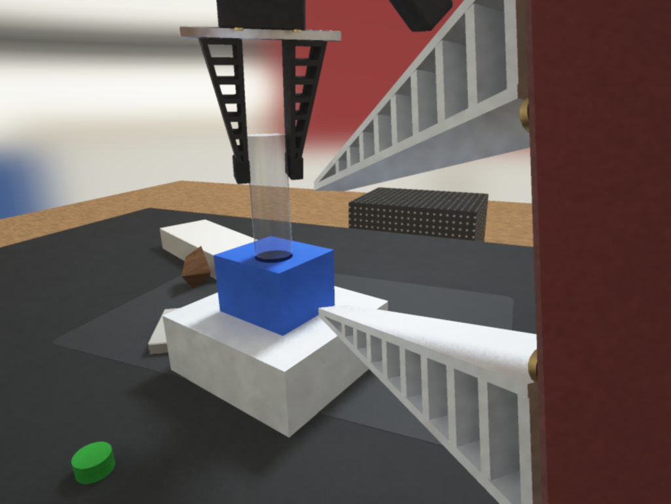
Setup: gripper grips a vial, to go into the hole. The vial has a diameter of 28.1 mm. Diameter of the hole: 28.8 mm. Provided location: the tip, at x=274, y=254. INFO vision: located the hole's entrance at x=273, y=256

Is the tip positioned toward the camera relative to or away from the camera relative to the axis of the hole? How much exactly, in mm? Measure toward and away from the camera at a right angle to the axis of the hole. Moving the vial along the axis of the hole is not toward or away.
Hard to tell from this view: somewhere between 3.0 mm toward and 7.0 mm away. A closer look or another angle would help.
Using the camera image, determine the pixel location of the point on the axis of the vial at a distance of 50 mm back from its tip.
x=269, y=188
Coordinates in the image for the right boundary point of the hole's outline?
x=292, y=255
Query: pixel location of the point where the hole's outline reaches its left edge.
x=254, y=257
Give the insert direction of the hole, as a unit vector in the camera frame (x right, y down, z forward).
[0.02, 0.95, 0.32]
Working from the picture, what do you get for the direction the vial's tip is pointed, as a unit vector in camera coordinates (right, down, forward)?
[0.02, 0.95, 0.31]
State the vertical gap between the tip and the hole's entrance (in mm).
1.8 mm
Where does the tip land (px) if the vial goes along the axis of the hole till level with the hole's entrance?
x=274, y=256
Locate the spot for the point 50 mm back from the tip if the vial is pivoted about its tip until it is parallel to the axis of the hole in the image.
x=269, y=188
